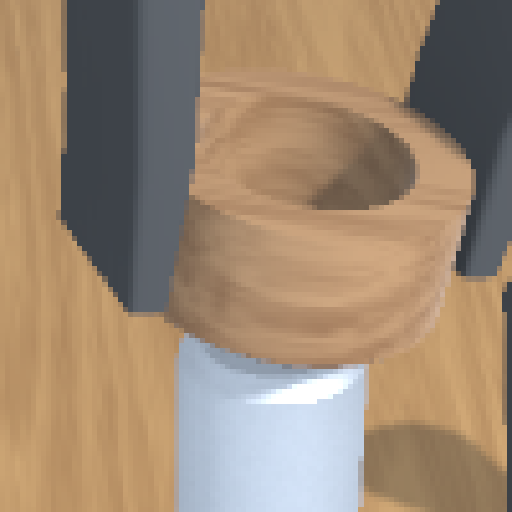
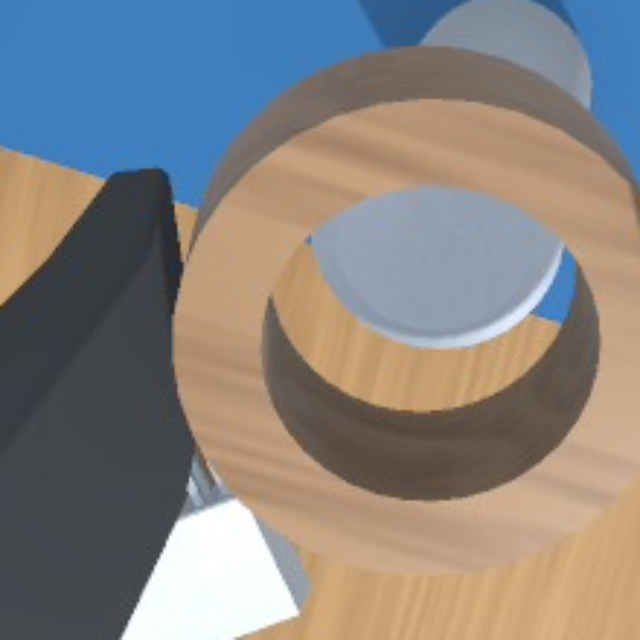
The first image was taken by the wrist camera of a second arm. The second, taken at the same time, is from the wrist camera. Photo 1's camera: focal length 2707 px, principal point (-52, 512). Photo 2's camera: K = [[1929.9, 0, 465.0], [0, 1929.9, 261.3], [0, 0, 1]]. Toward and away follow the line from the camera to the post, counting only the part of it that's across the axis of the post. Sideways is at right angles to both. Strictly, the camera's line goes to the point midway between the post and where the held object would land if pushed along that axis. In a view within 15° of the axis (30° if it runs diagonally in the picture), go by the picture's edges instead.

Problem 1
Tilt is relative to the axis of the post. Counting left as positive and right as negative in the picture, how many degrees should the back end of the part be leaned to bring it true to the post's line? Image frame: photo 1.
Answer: 10°
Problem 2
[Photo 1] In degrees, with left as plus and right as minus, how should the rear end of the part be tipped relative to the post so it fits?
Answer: +10°
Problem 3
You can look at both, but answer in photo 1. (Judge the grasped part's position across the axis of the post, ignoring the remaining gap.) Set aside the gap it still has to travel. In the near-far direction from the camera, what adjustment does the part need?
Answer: Move it farther from the camera.
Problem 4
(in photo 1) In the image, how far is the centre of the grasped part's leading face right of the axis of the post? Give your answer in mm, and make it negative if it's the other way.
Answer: 0.4
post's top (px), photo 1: (272, 336)
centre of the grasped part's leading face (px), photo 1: (279, 275)
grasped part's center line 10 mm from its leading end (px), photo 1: (300, 185)
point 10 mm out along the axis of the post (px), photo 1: (275, 246)
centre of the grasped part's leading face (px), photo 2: (423, 271)
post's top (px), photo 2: (433, 232)
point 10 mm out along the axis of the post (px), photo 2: (416, 269)
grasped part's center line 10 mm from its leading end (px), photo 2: (429, 326)
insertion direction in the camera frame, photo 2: [0.09, -0.25, 0.96]
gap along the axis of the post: 7.3 mm
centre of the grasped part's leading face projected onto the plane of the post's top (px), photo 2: (435, 244)
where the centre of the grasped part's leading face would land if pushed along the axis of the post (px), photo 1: (277, 340)
